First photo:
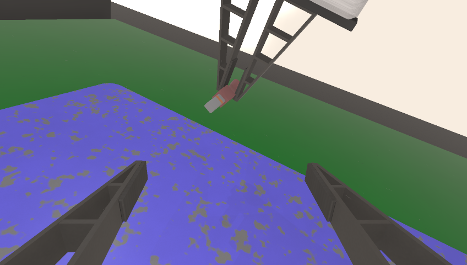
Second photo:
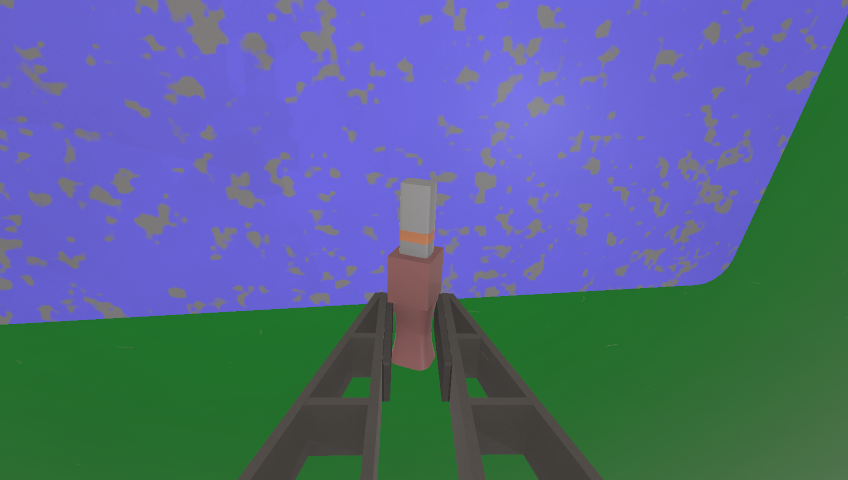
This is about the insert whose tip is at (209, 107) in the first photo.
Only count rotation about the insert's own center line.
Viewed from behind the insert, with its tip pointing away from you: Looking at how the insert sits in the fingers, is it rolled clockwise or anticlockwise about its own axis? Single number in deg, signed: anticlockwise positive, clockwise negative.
23
